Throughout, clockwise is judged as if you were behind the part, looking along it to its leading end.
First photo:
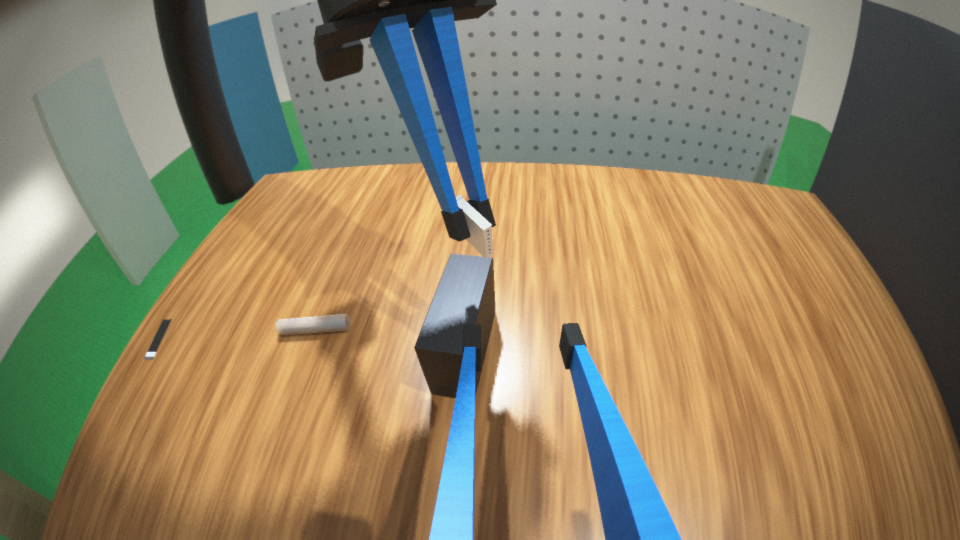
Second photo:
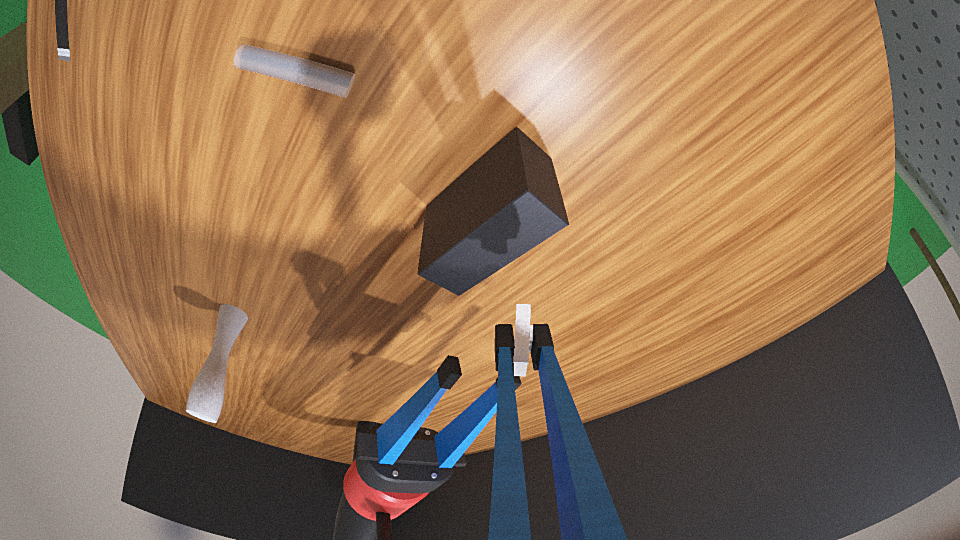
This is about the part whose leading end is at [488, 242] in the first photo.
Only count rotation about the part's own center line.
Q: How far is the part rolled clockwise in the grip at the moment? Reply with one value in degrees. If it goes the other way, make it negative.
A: 5

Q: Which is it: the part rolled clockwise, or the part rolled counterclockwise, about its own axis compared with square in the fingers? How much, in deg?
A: 5° clockwise

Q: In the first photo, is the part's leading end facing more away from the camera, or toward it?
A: toward
